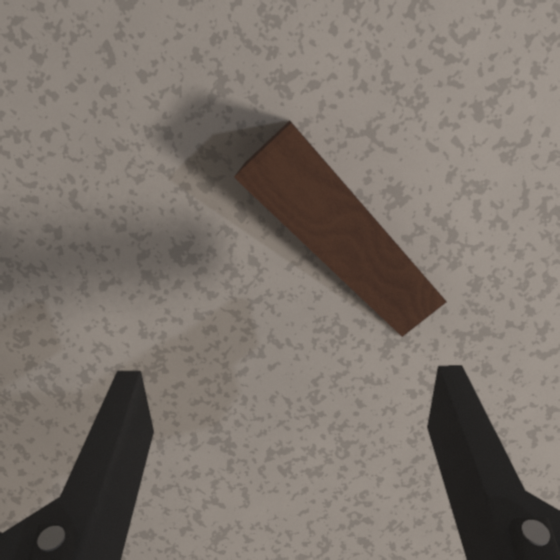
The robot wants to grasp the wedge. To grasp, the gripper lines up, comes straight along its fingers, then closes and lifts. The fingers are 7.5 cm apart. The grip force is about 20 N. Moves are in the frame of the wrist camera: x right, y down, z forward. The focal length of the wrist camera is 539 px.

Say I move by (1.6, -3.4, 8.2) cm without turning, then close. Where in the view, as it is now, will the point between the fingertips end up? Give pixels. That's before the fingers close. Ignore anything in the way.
(323, 274)

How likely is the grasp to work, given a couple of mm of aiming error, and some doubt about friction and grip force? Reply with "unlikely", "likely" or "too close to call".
unlikely
